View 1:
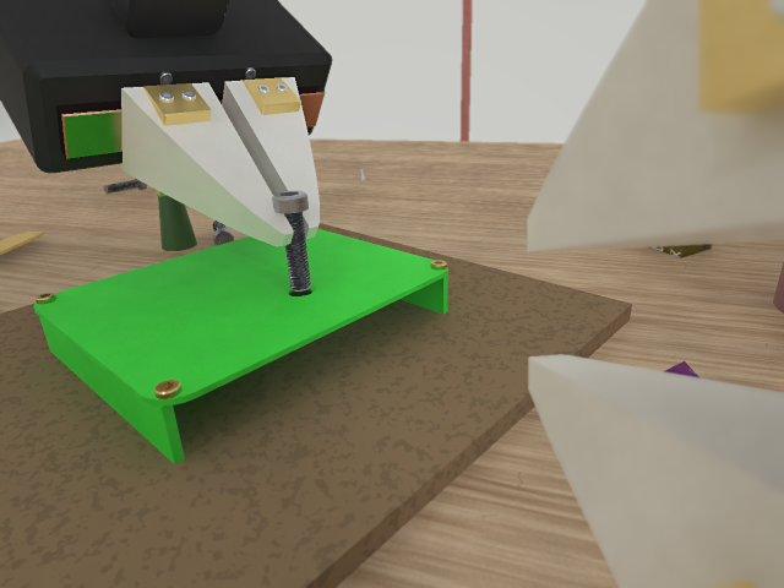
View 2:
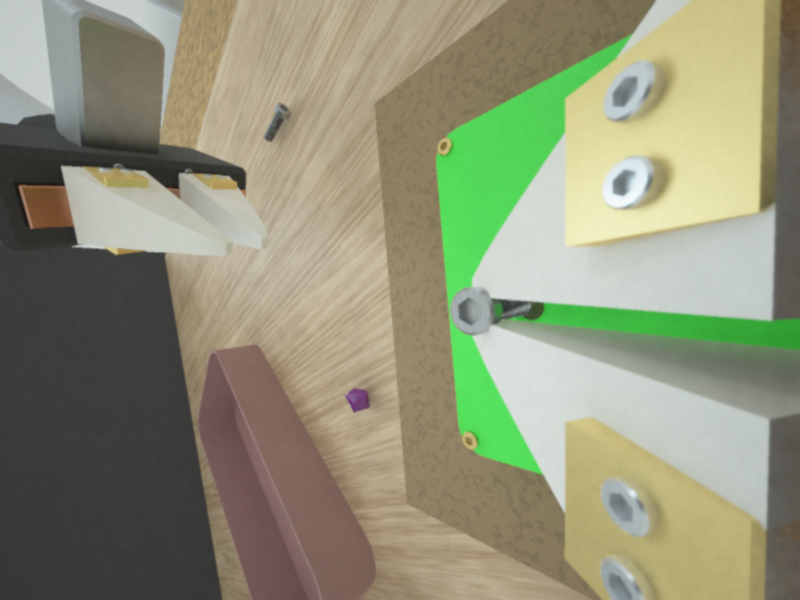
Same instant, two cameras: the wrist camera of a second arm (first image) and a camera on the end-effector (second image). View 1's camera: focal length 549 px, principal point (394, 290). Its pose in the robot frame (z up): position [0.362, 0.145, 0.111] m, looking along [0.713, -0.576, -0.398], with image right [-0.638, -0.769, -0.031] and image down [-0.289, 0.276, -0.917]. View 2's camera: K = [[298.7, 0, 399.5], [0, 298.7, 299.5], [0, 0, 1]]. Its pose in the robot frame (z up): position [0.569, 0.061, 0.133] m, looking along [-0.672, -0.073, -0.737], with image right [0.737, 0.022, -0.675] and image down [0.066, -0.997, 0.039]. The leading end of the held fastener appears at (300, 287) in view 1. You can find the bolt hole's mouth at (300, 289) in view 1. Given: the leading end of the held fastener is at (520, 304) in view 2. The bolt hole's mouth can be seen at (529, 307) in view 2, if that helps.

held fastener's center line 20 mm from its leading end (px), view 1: (294, 236)
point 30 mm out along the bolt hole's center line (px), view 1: (291, 213)
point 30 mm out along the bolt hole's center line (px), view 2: (489, 314)
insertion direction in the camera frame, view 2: [0.68, -0.04, 0.74]
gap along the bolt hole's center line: 0.2 cm
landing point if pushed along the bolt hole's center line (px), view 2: (522, 304)
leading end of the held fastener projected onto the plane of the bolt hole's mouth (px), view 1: (301, 292)
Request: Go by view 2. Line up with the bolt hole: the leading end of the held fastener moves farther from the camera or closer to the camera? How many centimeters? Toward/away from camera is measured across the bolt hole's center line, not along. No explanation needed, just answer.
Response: 0.2 cm closer
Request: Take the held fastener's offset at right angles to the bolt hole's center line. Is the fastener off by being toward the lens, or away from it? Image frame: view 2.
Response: Away from the lens, 2 mm.
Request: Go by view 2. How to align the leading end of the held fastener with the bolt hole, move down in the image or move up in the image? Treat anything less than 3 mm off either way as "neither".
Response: neither
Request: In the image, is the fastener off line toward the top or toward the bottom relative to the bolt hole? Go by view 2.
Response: Toward the top
